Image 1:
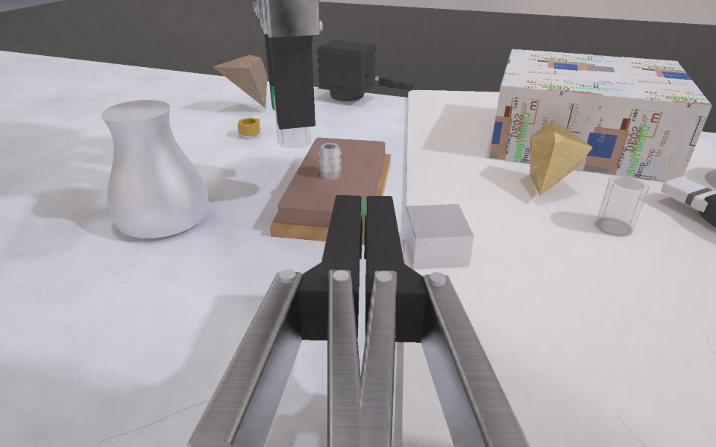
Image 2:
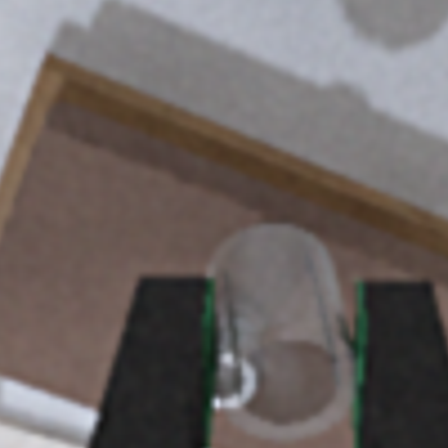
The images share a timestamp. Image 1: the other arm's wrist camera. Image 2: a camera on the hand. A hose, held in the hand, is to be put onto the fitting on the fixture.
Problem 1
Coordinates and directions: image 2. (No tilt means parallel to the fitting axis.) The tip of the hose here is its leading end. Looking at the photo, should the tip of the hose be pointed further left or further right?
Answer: It should be pointed further right.
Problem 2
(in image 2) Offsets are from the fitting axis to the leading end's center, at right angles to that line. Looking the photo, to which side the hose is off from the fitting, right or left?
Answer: Right
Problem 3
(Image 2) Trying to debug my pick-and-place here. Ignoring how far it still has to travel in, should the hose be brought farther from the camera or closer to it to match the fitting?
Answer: Farther
